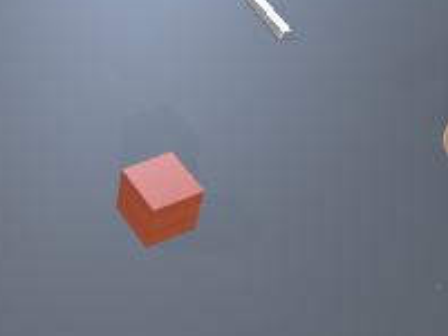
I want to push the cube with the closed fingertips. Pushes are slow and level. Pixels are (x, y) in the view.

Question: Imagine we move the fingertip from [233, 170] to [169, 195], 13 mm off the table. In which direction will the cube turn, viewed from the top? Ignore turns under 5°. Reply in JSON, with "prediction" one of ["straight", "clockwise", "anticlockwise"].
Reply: {"prediction": "straight"}
